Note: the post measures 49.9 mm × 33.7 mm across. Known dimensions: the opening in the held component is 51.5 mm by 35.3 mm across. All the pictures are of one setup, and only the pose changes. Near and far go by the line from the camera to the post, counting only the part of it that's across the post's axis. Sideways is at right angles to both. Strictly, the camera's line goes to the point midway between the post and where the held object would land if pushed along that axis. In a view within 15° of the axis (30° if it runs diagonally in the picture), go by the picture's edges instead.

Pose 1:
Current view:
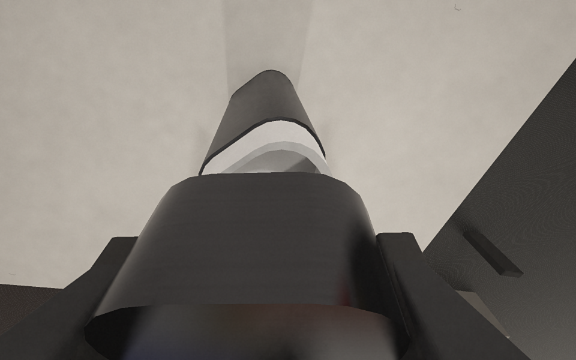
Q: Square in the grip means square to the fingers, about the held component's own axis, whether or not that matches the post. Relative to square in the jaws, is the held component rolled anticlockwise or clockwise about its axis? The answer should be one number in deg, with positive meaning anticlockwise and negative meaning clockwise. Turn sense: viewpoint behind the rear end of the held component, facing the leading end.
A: 0

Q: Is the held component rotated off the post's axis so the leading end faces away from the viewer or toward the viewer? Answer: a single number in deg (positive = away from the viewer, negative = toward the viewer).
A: -6

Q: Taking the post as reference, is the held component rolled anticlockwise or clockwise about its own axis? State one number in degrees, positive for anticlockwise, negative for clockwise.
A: -32

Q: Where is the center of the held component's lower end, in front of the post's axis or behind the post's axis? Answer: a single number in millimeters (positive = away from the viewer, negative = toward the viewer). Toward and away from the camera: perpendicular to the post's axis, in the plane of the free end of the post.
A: -2.8

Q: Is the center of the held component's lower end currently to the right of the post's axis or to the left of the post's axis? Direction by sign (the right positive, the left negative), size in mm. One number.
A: 0.7

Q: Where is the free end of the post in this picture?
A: (261, 203)

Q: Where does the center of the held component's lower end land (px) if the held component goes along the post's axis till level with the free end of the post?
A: (264, 196)

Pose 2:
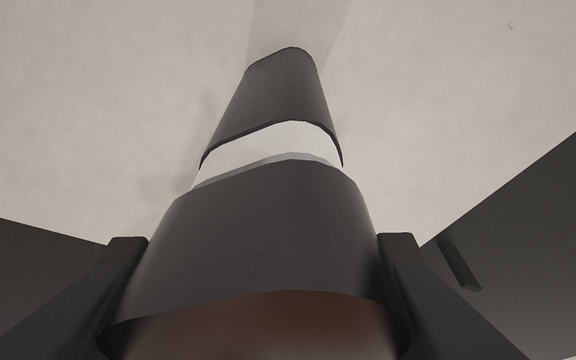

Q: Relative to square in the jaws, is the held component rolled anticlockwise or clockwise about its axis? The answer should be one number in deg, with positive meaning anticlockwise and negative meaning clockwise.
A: 21

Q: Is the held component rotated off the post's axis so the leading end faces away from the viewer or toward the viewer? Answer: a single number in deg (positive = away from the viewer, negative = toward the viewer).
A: 0

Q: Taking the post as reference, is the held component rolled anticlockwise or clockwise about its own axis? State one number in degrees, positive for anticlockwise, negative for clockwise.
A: 0

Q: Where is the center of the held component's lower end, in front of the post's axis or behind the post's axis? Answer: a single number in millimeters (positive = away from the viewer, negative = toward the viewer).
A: -0.7

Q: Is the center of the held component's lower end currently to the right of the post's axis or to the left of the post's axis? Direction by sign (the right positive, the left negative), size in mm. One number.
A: 0.1

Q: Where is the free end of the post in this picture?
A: (266, 210)

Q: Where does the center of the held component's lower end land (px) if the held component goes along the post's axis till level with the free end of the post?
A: (266, 208)

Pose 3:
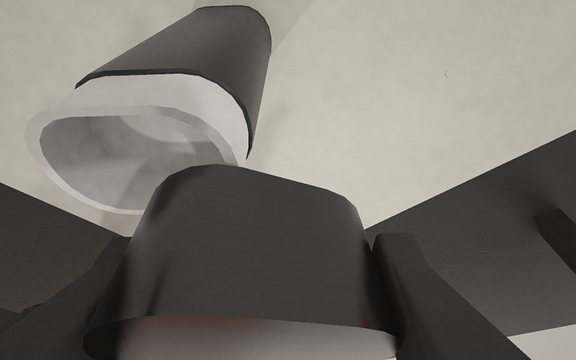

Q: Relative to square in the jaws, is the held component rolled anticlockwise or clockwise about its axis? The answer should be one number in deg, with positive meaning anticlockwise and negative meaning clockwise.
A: -23

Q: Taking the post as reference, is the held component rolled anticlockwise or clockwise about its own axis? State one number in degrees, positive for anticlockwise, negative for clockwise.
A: -23

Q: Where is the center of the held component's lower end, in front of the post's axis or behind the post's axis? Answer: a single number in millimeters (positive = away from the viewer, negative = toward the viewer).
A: 0.6

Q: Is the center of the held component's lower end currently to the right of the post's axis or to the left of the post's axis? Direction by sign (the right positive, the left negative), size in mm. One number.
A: 33.5

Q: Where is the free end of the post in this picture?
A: (140, 170)

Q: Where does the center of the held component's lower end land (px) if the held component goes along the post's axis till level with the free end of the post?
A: (263, 210)

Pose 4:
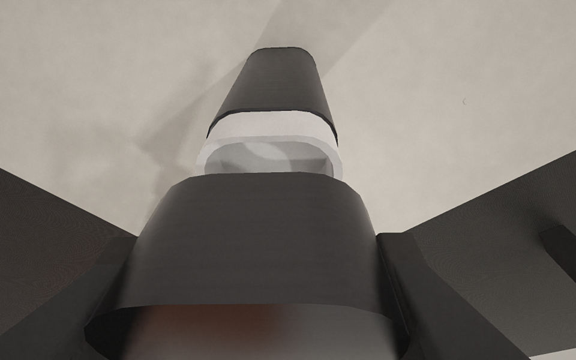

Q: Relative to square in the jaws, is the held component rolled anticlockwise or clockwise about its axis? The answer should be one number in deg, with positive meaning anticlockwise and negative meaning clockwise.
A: 0

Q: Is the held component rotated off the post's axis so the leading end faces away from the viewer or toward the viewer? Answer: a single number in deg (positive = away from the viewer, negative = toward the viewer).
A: 0

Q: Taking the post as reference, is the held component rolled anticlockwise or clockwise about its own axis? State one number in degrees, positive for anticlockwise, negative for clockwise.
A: 0

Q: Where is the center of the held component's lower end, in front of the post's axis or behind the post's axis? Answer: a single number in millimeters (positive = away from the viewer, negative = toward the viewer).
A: 0.0

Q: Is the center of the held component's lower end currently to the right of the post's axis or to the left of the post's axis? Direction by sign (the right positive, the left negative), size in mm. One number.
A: 0.0

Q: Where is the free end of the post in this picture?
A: (269, 180)

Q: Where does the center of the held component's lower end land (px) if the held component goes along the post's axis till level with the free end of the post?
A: (269, 180)

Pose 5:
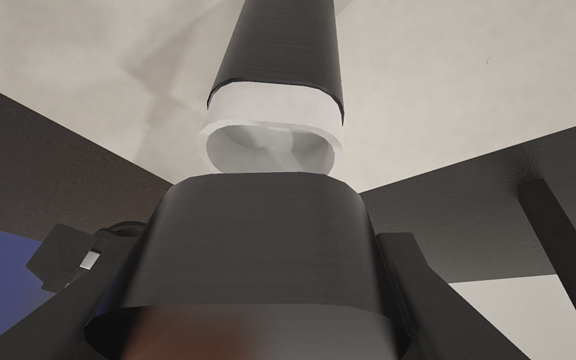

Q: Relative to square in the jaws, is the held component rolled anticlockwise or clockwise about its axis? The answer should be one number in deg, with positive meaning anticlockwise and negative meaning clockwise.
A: 0

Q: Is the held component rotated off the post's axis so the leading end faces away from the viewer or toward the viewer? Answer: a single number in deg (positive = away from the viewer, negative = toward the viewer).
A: 17

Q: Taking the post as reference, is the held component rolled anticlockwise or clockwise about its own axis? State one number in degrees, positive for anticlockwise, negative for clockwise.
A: 5

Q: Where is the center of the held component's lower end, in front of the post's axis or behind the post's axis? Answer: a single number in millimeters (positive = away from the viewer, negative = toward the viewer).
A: -3.3

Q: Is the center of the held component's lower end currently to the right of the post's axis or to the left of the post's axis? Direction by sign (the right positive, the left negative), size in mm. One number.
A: 0.7

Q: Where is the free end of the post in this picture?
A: (270, 159)

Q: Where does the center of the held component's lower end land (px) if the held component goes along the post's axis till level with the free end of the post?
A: (273, 153)

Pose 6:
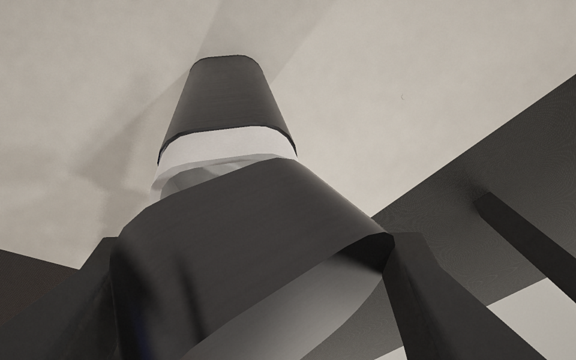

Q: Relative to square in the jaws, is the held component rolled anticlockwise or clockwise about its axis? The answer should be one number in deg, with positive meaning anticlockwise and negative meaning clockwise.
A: 0

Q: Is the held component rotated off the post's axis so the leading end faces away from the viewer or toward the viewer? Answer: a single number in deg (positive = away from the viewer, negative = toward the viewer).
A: 3

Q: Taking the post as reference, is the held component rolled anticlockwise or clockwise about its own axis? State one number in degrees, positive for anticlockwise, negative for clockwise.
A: 0

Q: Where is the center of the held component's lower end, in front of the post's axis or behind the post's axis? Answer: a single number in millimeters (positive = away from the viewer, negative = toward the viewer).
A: -3.1

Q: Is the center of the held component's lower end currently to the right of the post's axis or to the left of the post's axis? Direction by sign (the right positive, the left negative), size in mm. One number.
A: -0.6

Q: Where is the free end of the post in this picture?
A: (233, 201)

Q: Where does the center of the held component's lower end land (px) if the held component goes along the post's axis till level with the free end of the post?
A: (231, 193)

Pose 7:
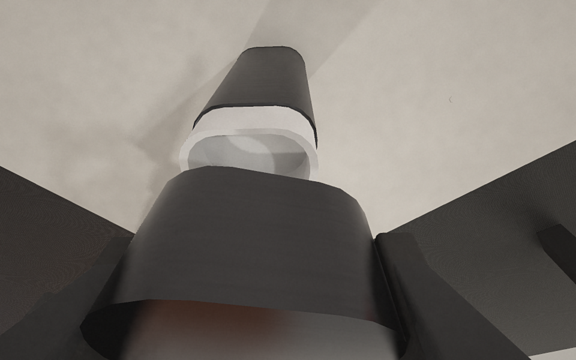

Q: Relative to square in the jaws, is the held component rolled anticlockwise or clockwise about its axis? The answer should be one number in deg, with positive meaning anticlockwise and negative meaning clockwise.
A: -14

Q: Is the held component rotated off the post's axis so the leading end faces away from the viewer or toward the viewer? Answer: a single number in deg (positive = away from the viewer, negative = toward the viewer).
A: -1

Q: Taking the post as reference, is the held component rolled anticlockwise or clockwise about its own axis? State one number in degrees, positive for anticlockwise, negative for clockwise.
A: -14

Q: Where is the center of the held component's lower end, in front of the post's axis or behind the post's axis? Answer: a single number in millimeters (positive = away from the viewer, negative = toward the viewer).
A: -2.1

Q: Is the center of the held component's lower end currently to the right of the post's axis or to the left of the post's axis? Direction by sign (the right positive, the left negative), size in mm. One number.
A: 7.3

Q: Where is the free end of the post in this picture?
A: (249, 171)

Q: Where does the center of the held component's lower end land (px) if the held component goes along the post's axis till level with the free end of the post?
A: (270, 170)

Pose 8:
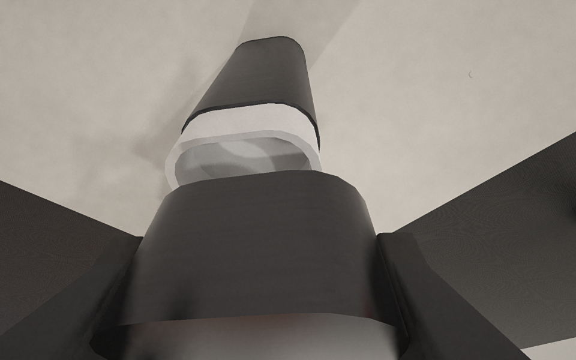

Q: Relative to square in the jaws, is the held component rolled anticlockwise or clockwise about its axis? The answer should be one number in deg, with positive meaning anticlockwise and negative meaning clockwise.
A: 7

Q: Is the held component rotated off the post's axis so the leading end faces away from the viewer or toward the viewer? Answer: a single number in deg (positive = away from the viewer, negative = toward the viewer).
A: -2

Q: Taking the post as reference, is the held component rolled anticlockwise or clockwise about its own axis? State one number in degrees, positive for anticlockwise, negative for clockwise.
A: 1

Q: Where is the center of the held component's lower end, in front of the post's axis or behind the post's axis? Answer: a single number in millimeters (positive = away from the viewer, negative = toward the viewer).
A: 0.7

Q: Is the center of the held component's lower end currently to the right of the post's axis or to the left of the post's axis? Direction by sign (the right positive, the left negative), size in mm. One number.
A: 7.8

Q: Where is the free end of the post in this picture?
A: (244, 180)

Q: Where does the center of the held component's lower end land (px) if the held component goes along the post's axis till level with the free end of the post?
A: (267, 185)
